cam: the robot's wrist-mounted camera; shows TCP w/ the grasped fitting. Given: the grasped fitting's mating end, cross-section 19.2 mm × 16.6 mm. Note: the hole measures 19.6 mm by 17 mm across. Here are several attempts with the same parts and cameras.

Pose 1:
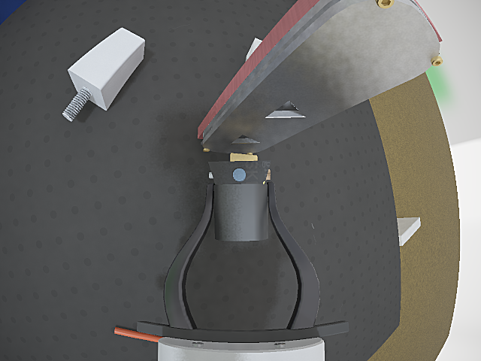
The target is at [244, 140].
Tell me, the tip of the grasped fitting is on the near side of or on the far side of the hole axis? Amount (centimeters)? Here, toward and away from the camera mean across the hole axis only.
Near side, 0.05 cm
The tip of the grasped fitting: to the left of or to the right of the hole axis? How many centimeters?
Left, 0.28 cm
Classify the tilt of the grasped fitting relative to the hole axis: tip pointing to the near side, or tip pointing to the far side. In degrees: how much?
Near side, 3°
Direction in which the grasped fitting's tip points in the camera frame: [-0.02, -1.00, 0.10]

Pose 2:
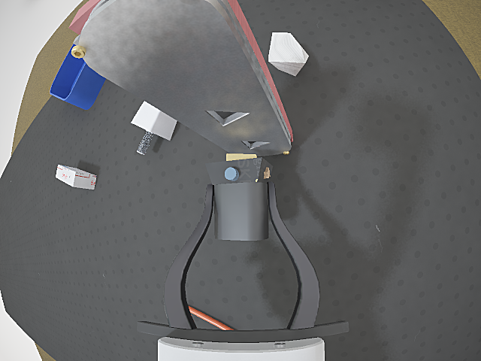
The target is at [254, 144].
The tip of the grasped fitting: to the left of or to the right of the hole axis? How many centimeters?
Left, 0.94 cm
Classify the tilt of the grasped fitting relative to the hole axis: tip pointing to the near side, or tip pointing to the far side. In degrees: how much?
0°
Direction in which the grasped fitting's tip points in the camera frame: [-0.02, -0.99, 0.15]

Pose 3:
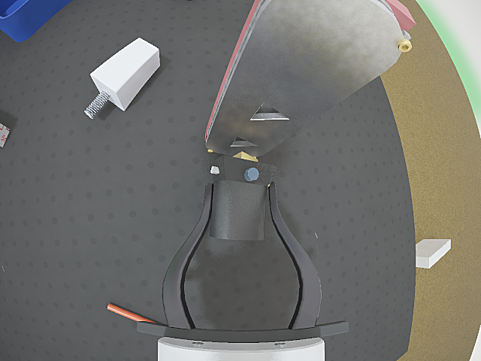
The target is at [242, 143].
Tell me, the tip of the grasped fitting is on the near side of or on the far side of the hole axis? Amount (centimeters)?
Near side, 0.58 cm
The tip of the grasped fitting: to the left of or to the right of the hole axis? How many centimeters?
Right, 0.16 cm
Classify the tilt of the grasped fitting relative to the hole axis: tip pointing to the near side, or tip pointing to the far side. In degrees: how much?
0°
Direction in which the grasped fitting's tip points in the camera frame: [0.08, -0.98, 0.19]

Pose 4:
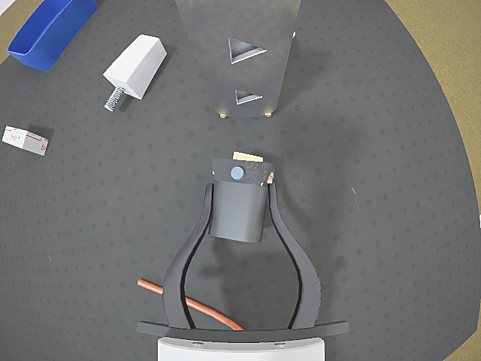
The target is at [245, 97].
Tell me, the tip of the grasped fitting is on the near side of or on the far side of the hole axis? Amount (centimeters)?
Far side, 0.64 cm
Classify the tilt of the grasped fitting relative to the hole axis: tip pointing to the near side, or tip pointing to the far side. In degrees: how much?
Near side, 1°
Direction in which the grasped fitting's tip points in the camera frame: [0.13, -0.98, 0.14]

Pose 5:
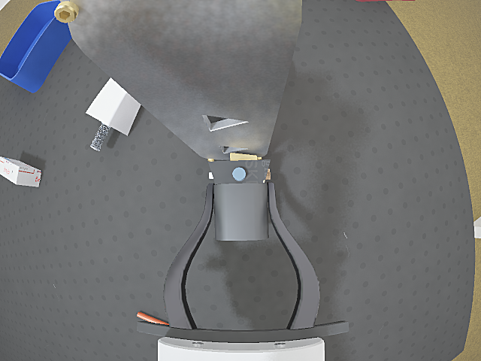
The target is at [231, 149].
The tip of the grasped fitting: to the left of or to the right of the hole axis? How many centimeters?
Right, 0.55 cm
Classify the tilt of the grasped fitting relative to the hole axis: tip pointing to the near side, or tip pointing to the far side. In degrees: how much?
Far side, 2°
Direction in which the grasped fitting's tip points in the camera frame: [-0.03, -0.99, 0.13]

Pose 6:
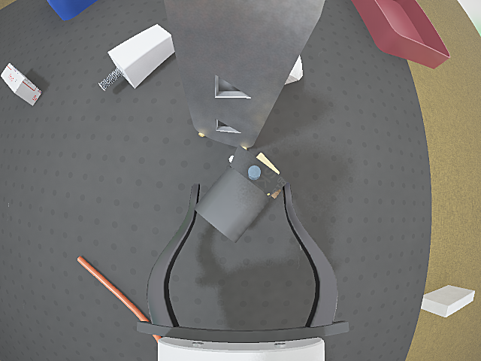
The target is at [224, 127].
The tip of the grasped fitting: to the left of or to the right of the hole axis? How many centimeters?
Right, 3.39 cm
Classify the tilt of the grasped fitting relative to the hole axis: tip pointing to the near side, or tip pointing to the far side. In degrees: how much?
Far side, 1°
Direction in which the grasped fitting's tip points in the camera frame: [0.62, -0.75, 0.21]

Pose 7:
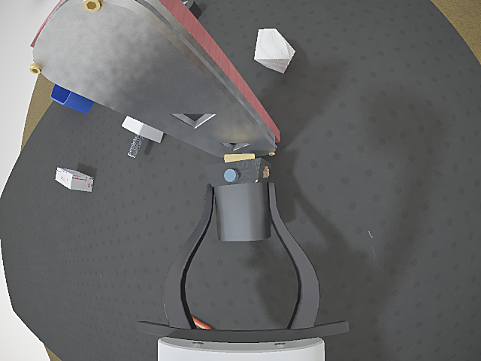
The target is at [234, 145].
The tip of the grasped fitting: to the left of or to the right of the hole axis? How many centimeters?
Right, 0.22 cm
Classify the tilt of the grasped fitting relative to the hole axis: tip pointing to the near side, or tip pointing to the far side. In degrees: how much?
Near side, 2°
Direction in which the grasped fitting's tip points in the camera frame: [-0.08, -0.99, 0.11]
